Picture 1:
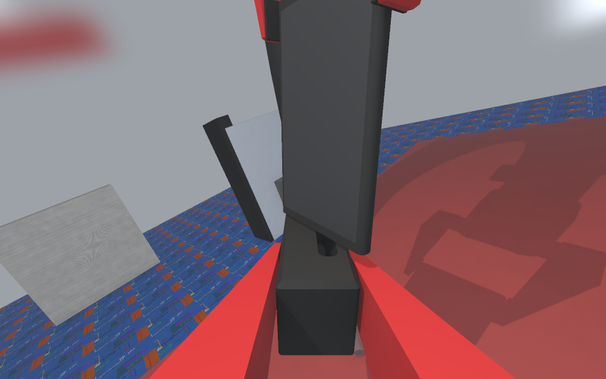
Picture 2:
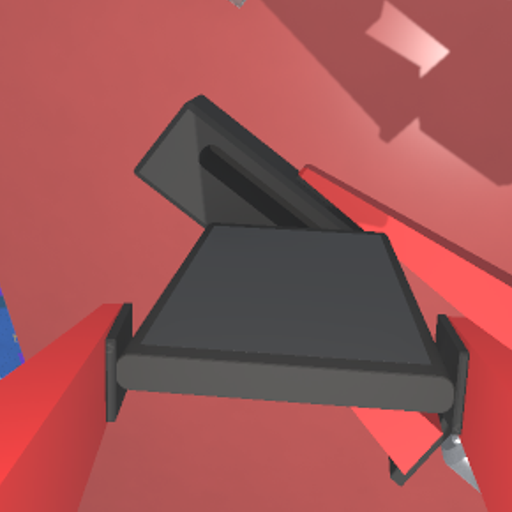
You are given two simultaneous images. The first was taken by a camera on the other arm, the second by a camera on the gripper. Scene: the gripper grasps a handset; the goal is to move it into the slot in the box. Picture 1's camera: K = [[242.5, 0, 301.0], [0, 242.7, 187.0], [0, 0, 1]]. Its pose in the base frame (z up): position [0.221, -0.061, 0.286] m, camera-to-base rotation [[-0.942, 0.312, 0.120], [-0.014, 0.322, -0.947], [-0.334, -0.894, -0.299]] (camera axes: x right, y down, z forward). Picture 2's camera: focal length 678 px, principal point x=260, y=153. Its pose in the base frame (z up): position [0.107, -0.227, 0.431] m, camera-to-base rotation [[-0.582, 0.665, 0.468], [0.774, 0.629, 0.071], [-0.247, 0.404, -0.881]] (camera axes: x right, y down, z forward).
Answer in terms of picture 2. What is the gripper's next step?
Swing the handset's rear end 2 degrees right, pivoting on its tip. Roll it 36 degrees clockwise, as seen from its rear end. Move the handset 7.7 mm left and 10.1 mm up in the image. Then guide it straight in.

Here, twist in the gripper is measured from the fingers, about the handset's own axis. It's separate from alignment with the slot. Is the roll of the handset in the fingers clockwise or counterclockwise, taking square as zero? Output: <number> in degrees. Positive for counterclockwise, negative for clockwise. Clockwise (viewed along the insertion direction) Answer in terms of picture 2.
0
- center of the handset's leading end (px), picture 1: x=319, y=228
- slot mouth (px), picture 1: x=322, y=222
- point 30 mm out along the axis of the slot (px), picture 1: x=324, y=174
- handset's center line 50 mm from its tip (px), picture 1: x=321, y=135
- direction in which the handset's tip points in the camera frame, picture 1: [0.00, 0.96, 0.27]
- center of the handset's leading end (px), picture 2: x=296, y=237
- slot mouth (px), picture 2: x=275, y=208
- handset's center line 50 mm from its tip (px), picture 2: x=292, y=279
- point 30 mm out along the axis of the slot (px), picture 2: x=273, y=230
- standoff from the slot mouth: 3.1 mm
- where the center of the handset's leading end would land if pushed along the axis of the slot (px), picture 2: x=296, y=234
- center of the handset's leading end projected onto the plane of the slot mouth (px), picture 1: x=318, y=233
